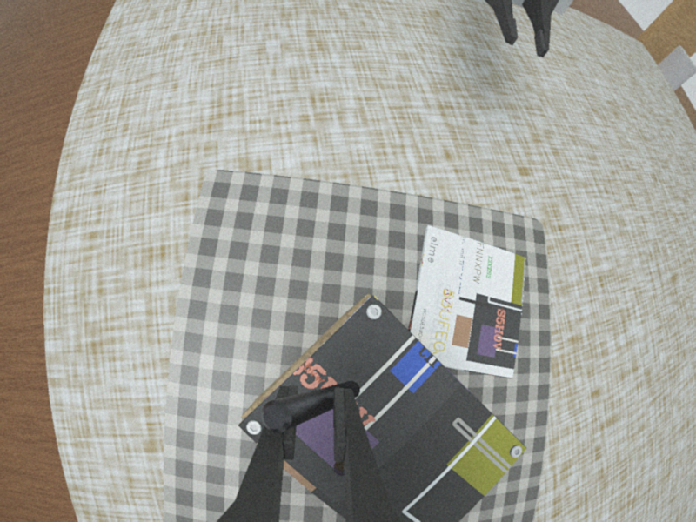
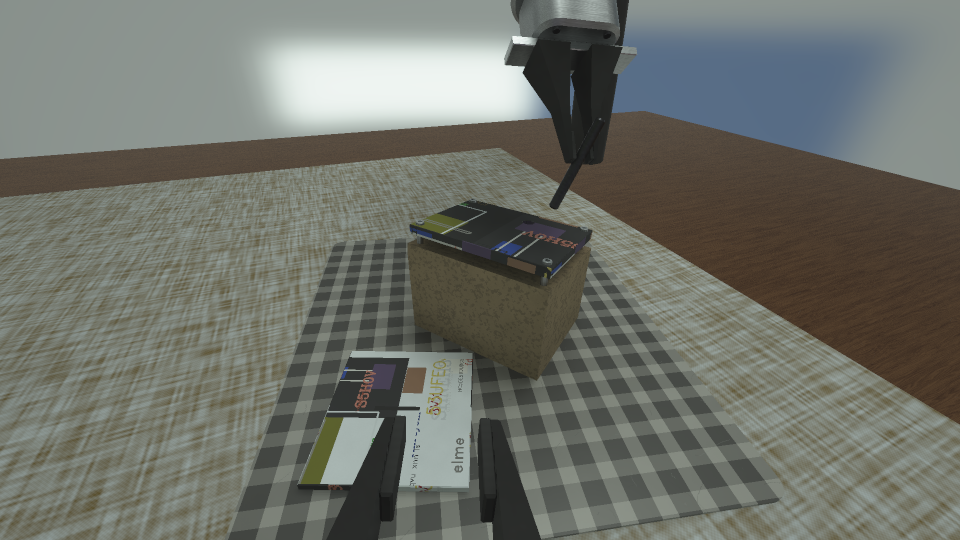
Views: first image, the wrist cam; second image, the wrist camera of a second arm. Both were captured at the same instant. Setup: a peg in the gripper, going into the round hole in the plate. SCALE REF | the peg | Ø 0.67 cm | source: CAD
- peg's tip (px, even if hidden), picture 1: [351, 389]
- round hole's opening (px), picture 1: [343, 467]
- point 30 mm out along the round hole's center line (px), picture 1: [349, 497]
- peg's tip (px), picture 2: [552, 207]
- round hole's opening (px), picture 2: [528, 222]
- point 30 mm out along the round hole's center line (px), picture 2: [533, 185]
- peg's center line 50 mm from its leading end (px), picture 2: [591, 137]
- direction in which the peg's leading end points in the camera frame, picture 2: [-0.40, 0.82, 0.42]
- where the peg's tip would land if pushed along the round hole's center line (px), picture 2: [547, 243]
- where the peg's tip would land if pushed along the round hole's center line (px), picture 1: [346, 379]
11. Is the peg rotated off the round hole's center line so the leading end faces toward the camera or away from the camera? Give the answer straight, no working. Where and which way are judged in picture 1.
away
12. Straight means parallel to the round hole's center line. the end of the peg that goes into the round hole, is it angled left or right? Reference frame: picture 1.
right
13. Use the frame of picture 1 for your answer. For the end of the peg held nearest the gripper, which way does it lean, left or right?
left
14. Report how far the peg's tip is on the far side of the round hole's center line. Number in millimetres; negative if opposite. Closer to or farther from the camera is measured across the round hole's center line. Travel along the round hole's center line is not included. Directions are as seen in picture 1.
-40.2
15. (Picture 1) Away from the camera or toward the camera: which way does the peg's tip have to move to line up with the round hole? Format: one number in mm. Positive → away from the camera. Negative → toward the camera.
+40.2
